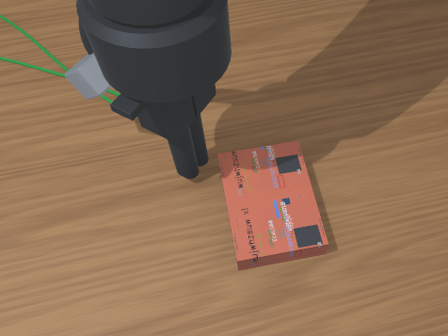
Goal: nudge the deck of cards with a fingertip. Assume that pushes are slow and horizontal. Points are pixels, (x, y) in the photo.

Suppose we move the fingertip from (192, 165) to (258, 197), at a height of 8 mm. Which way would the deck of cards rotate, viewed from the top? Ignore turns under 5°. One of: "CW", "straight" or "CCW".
CW
